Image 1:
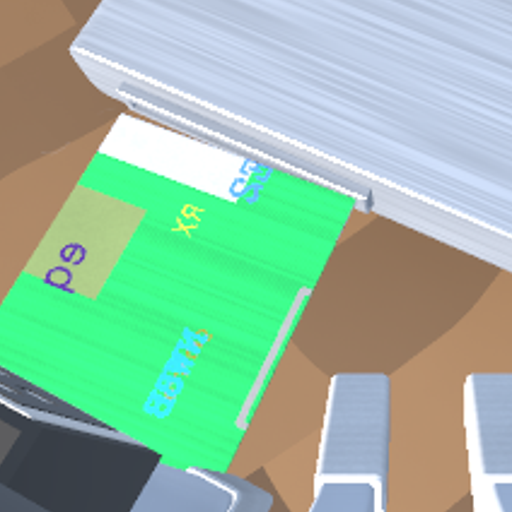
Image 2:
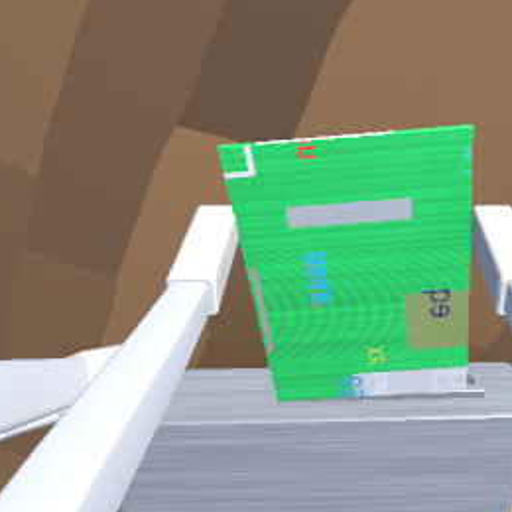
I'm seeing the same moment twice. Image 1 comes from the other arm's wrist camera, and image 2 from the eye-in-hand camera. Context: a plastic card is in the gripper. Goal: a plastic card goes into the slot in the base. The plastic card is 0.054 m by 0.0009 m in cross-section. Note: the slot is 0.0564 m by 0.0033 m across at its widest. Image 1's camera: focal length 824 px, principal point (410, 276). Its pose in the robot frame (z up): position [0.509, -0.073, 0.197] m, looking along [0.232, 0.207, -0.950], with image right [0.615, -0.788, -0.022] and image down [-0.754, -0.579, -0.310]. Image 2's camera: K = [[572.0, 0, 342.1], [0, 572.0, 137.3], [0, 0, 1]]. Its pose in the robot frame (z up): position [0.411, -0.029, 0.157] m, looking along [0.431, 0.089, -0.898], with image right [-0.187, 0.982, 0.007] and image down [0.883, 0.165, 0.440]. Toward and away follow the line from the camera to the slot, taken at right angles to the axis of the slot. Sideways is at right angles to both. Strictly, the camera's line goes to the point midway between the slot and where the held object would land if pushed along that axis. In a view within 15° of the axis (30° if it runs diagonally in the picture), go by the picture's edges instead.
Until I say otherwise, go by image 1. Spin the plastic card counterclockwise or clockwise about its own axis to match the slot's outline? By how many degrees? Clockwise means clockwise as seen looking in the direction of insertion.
0°
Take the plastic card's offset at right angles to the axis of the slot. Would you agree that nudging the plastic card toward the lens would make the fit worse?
Yes
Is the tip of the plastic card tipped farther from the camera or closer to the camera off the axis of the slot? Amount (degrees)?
5° farther
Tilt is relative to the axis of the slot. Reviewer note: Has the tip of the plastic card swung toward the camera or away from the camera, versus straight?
The tip has swung 5° away from the camera.
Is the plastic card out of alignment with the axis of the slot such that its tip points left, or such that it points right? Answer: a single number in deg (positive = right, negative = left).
-2
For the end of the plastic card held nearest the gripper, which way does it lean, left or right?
right
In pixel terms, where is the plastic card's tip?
(237, 155)
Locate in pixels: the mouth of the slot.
(241, 152)
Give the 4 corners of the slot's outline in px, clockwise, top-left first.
(129, 101), (355, 200), (357, 206), (134, 108)
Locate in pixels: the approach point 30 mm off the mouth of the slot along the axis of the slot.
(171, 270)
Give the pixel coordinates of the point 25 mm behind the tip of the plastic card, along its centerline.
(180, 257)
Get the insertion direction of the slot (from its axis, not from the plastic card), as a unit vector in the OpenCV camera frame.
[0.43, -0.86, 0.27]
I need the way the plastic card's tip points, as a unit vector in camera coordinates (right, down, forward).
[0.37, -0.86, 0.35]
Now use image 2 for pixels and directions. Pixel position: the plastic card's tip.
(371, 394)
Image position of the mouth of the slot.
(379, 381)
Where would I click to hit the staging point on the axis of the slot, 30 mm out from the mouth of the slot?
(380, 305)
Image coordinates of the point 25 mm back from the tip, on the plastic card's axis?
(365, 334)
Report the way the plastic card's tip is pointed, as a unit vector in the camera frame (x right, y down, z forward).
[0.09, 0.86, 0.50]
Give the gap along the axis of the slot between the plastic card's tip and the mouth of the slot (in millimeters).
3.6
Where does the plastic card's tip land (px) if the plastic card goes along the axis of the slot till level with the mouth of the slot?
(371, 403)
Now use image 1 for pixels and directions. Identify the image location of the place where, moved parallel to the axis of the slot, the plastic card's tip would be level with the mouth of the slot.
(245, 141)
